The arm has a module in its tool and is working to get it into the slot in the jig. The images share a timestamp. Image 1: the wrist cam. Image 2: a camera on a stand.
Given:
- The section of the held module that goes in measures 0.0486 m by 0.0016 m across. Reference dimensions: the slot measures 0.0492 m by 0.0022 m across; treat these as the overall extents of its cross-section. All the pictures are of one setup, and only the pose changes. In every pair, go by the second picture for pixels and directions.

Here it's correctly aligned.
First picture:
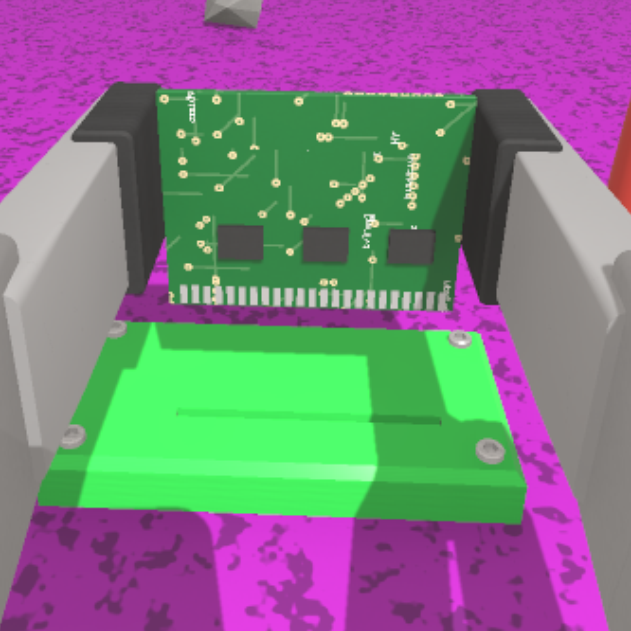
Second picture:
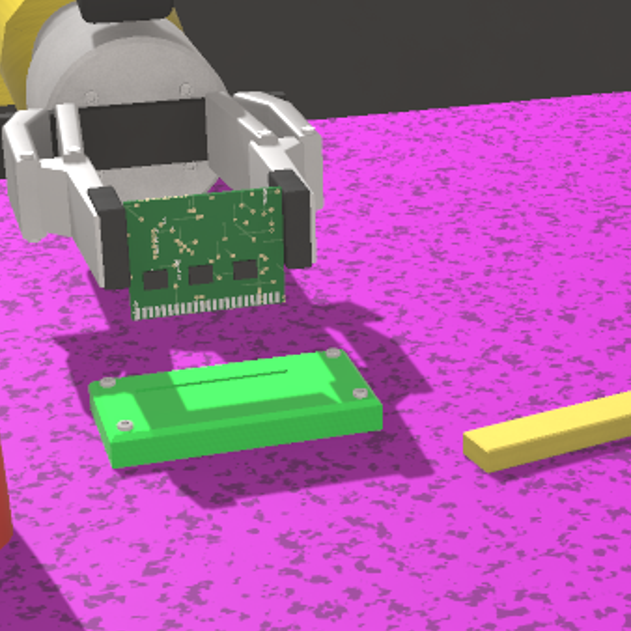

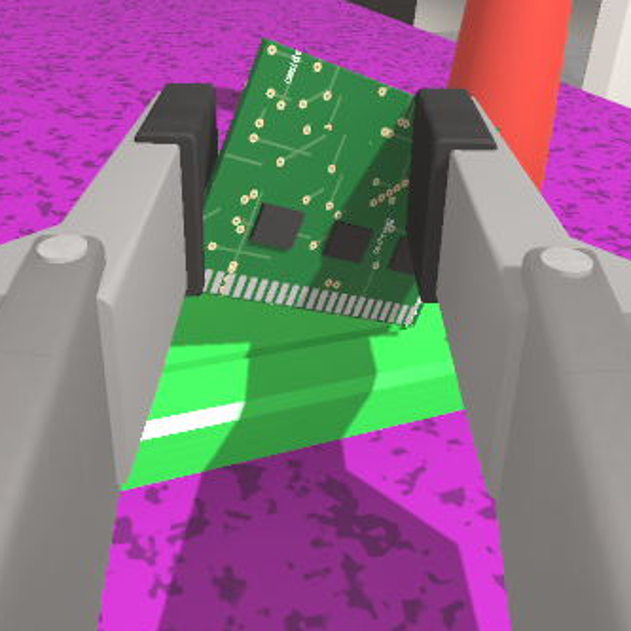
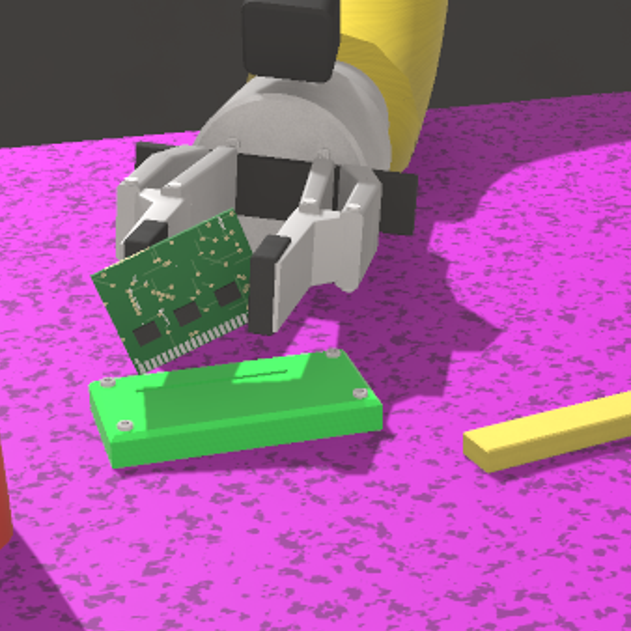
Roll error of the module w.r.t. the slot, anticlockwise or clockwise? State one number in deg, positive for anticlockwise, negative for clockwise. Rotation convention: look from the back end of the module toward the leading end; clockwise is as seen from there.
3.4
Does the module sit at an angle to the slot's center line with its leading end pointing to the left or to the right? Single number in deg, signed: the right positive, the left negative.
18.5
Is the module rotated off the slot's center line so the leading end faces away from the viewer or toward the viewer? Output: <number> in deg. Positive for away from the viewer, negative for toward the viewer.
7.1
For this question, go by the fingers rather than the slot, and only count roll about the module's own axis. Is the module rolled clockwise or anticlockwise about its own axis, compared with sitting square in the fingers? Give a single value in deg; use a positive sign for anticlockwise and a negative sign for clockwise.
31.9
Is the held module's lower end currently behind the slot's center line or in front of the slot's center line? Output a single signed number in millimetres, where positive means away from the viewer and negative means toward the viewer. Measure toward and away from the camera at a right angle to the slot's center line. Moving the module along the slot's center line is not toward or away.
5.6
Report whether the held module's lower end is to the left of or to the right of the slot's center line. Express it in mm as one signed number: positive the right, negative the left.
-0.9
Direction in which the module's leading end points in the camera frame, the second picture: [0.28, 0.79, 0.54]

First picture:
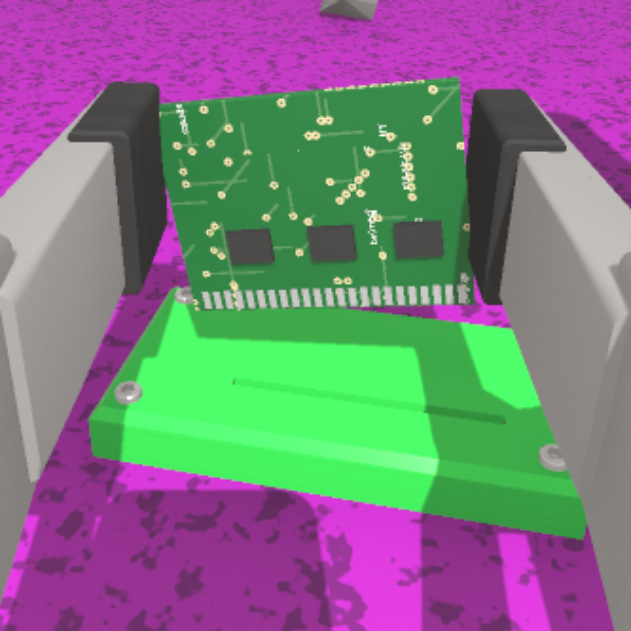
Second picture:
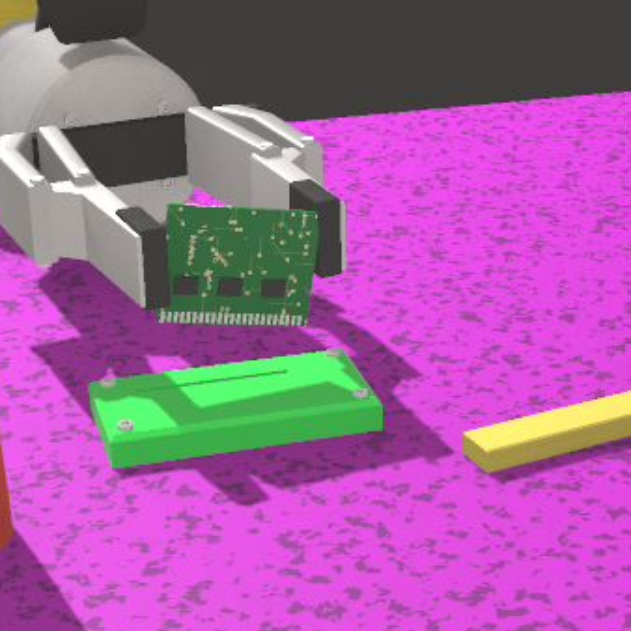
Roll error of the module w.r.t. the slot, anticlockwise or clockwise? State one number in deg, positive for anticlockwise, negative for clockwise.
0.7
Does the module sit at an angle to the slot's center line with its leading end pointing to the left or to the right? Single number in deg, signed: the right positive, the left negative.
-9.1
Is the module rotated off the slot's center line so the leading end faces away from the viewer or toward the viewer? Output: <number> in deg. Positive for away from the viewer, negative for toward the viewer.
-2.5
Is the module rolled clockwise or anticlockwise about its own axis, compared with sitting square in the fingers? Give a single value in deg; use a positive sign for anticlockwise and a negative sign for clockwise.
-9.0
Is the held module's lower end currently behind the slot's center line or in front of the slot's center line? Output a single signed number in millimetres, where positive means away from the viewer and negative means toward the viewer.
1.1
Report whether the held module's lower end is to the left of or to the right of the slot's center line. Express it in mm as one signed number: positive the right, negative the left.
6.8
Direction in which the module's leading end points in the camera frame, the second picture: [-0.17, 0.92, 0.34]

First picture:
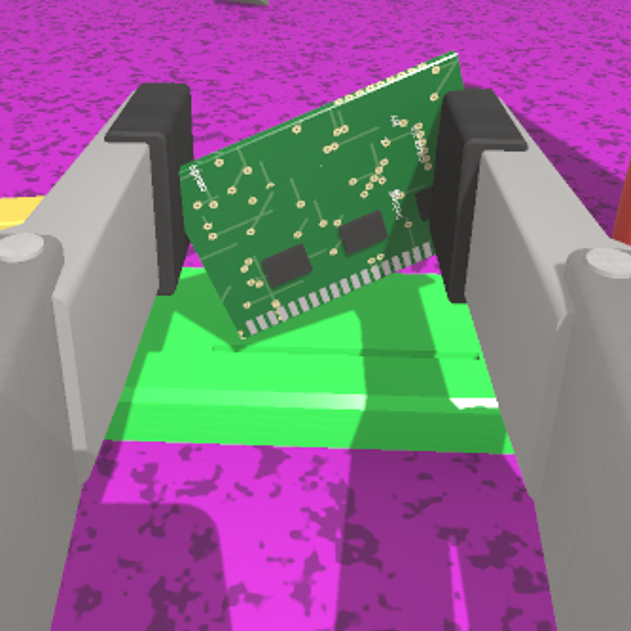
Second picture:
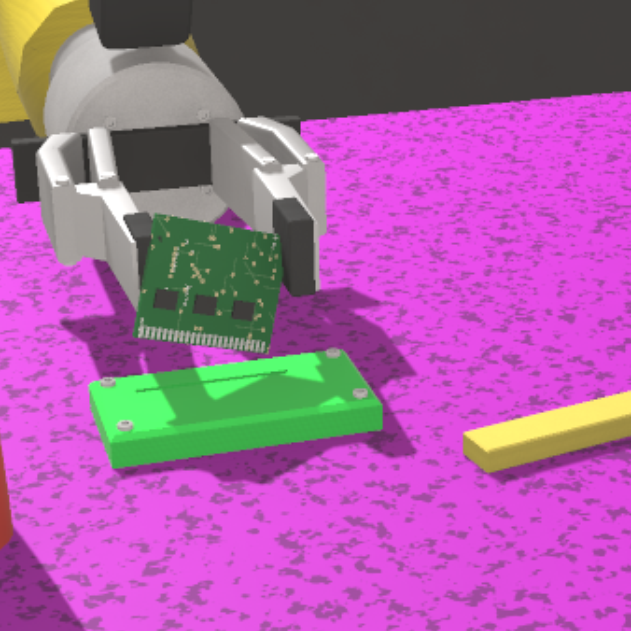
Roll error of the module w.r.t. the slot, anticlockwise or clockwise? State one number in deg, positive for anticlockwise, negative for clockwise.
17.0
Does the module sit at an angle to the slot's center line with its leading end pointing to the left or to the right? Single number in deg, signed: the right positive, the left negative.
-13.2
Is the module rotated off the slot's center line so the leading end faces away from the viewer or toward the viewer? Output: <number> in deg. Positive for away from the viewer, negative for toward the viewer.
-18.5
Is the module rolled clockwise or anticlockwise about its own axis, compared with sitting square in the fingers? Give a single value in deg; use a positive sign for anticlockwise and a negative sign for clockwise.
19.3
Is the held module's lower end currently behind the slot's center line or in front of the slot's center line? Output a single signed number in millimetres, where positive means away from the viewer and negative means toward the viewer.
-2.8
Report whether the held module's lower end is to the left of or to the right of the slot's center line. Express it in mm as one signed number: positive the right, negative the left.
-2.8
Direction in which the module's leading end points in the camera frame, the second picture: [-0.19, 0.98, 0.07]

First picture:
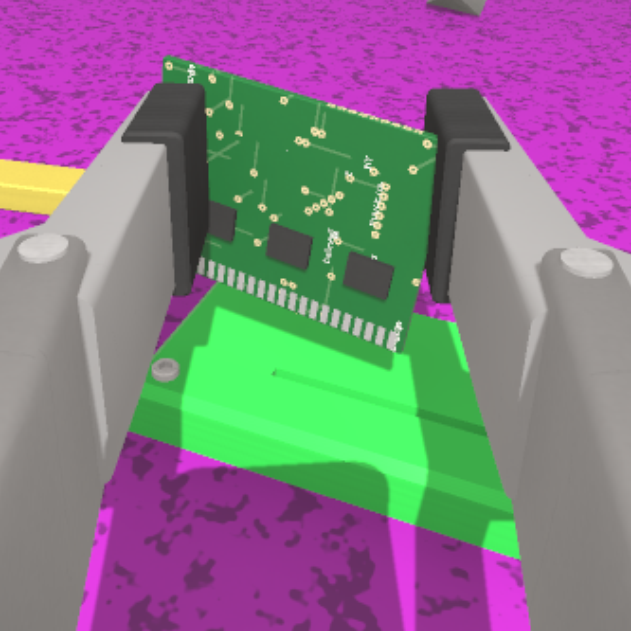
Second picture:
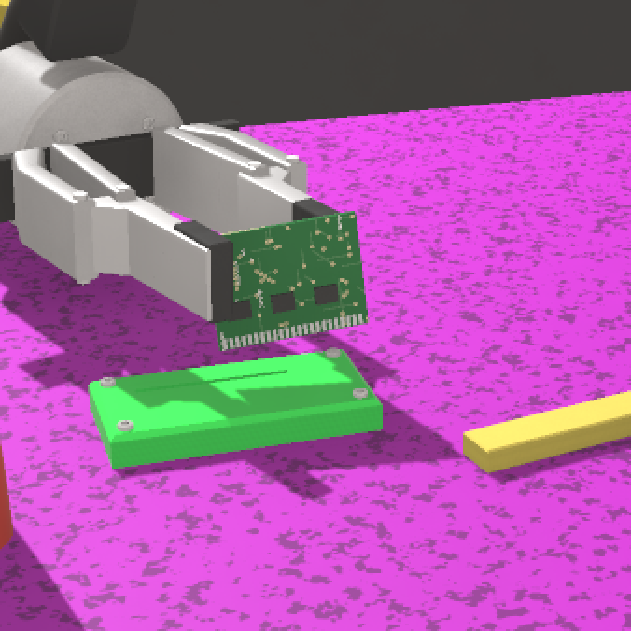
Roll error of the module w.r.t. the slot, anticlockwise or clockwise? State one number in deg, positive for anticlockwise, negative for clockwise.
-4.0
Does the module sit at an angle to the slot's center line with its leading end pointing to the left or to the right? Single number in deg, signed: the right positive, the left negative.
5.7
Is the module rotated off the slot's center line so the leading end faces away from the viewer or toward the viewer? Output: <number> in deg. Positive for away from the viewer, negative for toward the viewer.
0.8
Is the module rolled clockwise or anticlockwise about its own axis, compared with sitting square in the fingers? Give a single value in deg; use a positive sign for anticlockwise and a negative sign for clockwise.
-22.7
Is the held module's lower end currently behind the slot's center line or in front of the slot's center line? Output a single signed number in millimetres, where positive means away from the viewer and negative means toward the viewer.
3.2
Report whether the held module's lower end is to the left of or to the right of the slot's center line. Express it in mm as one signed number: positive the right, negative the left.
26.5
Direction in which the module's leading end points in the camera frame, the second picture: [0.08, 0.90, 0.43]
